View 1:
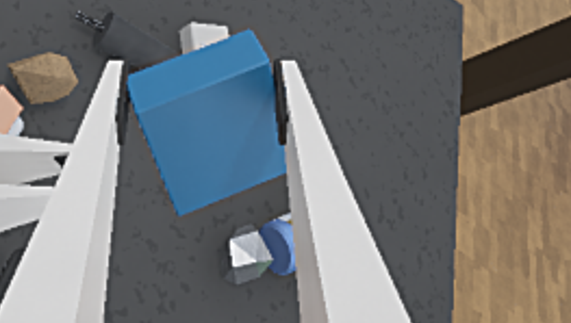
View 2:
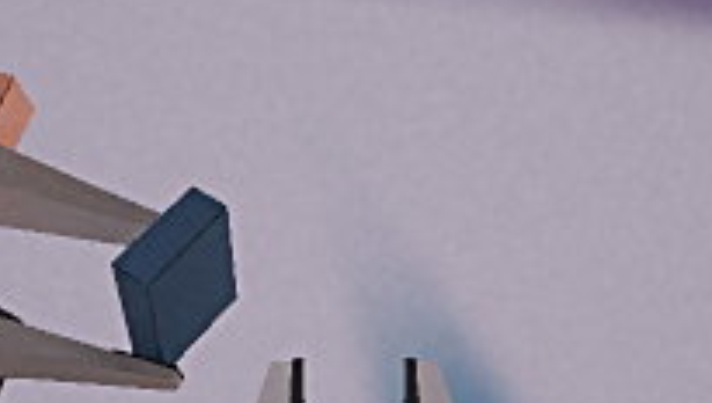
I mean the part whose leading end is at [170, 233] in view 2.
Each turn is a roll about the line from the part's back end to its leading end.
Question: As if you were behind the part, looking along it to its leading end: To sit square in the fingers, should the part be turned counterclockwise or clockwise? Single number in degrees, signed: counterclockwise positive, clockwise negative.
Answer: -18.0
